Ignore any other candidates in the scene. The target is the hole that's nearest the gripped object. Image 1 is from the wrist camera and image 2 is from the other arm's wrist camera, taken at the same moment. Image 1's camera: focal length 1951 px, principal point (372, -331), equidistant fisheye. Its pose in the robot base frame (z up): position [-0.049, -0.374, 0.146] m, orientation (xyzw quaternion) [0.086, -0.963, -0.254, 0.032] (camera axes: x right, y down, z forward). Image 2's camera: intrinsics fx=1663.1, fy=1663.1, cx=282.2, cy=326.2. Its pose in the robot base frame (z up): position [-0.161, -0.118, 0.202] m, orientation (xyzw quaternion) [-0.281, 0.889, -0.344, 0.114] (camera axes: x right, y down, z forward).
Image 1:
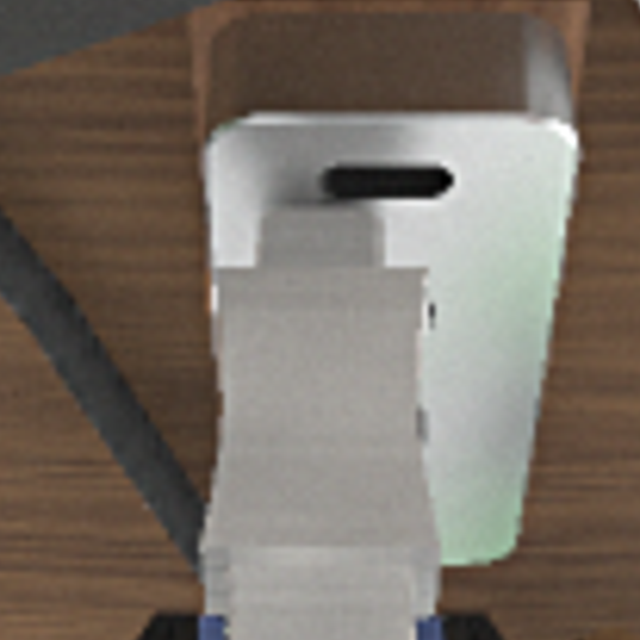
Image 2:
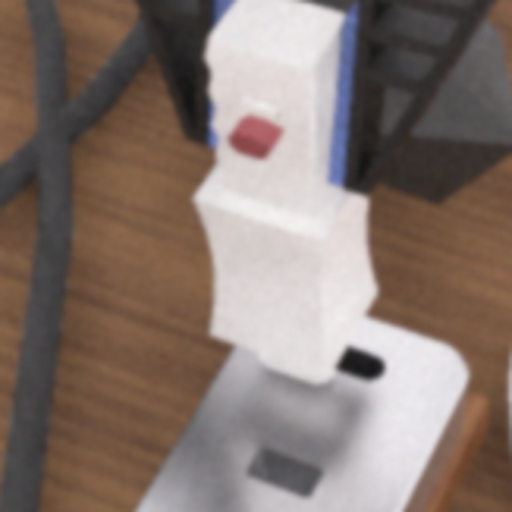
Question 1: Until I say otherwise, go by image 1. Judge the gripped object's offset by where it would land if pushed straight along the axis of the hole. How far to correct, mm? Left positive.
-6.0 mm
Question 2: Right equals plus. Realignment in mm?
6.0 mm
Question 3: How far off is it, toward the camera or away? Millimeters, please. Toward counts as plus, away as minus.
-4.3 mm
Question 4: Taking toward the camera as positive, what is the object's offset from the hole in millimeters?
-4.3 mm
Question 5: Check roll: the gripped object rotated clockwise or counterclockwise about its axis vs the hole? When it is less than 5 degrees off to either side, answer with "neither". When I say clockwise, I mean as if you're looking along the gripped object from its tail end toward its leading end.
neither
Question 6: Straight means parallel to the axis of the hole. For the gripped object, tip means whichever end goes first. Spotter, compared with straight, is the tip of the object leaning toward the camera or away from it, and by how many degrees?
Away from the camera, 2°
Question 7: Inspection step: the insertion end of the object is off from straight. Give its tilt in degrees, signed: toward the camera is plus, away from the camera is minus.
-2°
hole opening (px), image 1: (386, 181)
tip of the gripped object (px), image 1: (321, 222)
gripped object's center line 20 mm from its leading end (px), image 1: (320, 402)
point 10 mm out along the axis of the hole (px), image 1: (389, 270)
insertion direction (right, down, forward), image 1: [-0.02, -0.58, 0.81]
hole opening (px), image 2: (347, 359)
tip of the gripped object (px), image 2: (297, 364)
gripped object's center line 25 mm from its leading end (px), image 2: (290, 249)
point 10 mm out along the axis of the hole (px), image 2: (345, 317)
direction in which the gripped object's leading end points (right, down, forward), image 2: [0.04, 0.63, 0.78]
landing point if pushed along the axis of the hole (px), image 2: (297, 369)
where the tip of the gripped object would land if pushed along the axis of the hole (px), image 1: (321, 212)
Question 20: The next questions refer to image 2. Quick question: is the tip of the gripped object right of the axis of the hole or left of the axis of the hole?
left
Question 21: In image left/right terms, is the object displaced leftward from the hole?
Yes
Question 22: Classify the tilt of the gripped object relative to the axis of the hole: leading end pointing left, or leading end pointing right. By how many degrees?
1 degree left
